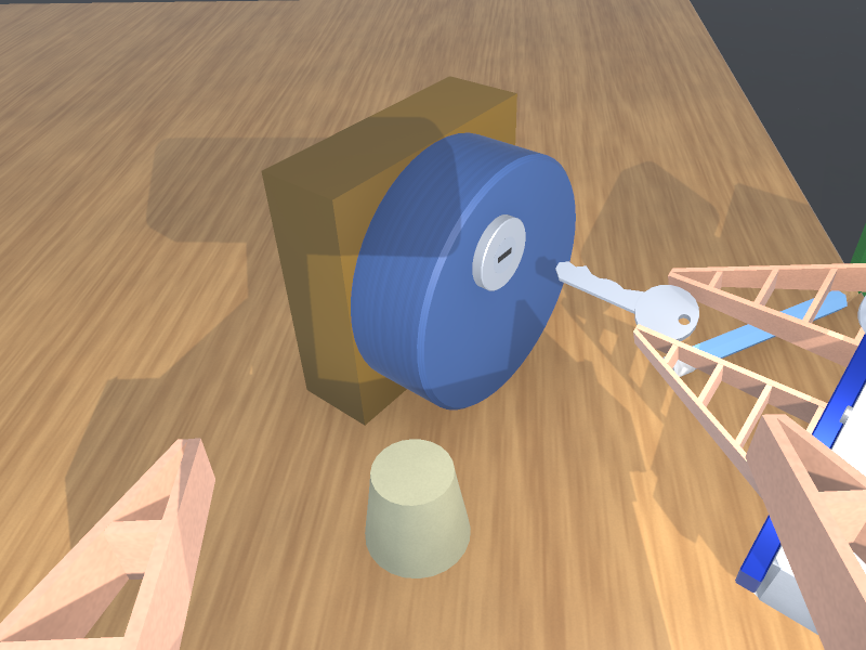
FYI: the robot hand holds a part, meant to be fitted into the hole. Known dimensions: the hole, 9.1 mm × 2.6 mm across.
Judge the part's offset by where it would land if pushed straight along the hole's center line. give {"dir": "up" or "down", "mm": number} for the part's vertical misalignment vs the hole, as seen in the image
{"dir": "up", "mm": 3}

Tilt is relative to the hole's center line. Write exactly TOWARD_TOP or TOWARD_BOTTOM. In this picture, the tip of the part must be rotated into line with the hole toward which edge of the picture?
TOWARD_BOTTOM

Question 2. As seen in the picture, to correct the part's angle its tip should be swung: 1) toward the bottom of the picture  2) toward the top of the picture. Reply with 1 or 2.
1

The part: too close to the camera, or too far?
Too far

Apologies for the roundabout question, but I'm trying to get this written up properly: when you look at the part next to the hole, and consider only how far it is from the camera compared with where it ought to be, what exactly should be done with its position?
Move it closer to the camera

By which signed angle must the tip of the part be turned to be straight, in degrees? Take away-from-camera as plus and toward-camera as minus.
+7°

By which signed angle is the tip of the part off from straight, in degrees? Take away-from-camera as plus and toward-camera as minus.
-7°
